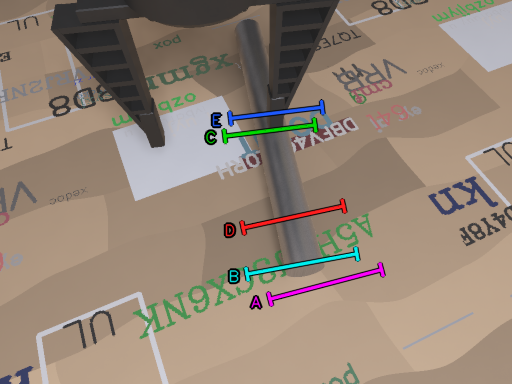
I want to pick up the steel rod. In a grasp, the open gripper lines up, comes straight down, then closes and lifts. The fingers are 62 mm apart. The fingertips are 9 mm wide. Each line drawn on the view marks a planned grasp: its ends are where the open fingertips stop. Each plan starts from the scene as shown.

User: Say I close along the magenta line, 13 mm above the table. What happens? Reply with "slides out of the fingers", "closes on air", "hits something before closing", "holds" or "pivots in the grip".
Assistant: closes on air

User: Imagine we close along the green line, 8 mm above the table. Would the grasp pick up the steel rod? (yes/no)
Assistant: yes
